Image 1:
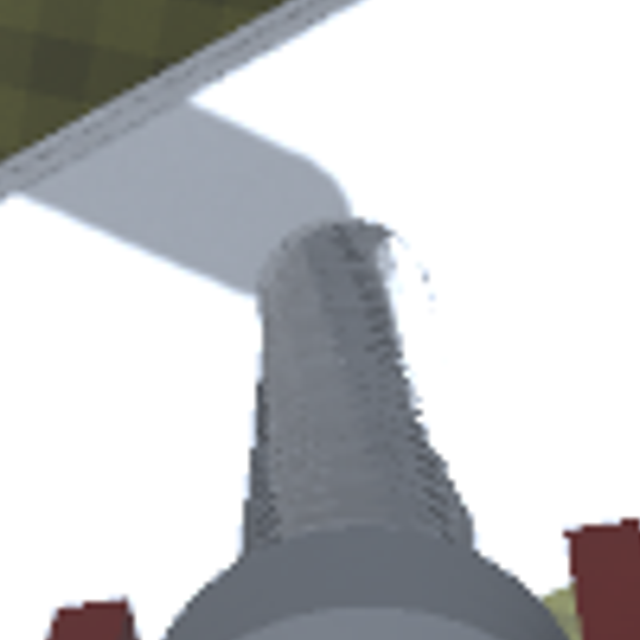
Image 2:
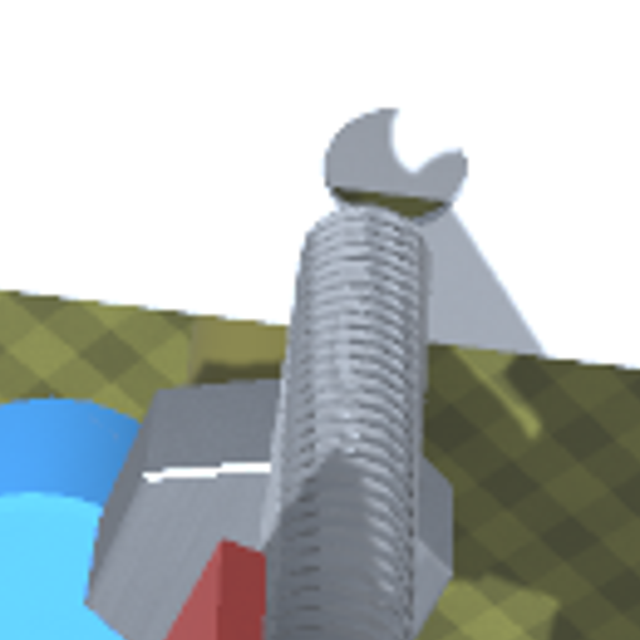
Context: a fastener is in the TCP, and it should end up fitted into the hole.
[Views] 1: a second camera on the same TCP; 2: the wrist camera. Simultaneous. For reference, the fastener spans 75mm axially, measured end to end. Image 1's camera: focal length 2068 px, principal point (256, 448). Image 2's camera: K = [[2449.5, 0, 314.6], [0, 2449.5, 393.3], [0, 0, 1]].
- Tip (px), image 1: (348, 301)
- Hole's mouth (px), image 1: (342, 302)
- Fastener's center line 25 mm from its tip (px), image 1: (352, 415)
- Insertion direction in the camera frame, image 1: [0.09, -0.31, 0.95]
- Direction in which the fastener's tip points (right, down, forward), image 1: [0.03, -0.34, 0.94]
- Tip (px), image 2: (364, 258)
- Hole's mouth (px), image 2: (395, 169)
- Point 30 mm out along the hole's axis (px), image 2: (389, 366)
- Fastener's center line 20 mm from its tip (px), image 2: (353, 384)
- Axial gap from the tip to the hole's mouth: 0.0118 m
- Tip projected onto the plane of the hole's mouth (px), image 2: (368, 185)
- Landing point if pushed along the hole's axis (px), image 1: (355, 264)
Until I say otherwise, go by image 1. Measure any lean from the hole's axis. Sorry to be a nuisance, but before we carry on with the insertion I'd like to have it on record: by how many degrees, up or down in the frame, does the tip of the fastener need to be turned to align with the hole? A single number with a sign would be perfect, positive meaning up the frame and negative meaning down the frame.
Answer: -1.9°
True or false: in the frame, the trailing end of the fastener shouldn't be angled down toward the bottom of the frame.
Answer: True
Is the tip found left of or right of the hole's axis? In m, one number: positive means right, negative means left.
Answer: 0.0009
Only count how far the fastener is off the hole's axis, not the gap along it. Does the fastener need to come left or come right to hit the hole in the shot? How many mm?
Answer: Left, 0.9 mm
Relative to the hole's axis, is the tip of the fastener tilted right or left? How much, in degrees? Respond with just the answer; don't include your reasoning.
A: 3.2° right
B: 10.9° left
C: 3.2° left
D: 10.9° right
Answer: C
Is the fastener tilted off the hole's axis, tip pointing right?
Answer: No
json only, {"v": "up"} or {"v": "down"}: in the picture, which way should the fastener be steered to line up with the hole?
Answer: {"v": "down"}
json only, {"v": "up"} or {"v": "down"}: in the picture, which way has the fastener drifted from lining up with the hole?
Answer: {"v": "up"}
